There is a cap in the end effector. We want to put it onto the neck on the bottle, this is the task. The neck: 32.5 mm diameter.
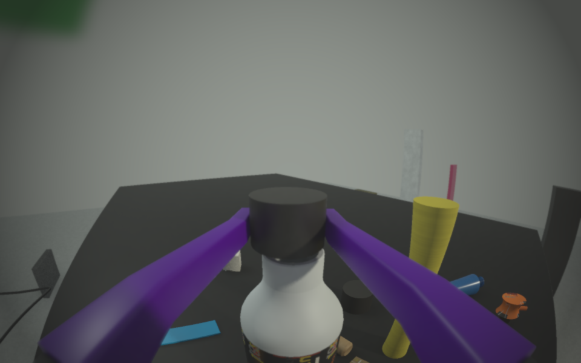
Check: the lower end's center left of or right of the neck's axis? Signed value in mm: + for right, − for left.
-3

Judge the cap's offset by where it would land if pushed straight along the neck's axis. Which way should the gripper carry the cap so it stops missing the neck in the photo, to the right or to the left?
It should carry it to the right.

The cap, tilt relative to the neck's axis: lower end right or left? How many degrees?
0°

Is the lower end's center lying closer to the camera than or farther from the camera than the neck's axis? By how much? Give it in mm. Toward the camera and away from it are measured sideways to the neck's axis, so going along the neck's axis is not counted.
0 mm
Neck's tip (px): (293, 250)
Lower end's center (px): (287, 242)
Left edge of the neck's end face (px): (263, 249)
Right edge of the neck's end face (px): (323, 250)
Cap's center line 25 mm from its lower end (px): (288, 194)
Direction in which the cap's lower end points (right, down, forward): [-0.01, 0.99, 0.16]
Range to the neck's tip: 11.9 cm
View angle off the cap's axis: 65°
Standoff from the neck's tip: 5 mm
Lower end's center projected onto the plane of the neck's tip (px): (287, 250)
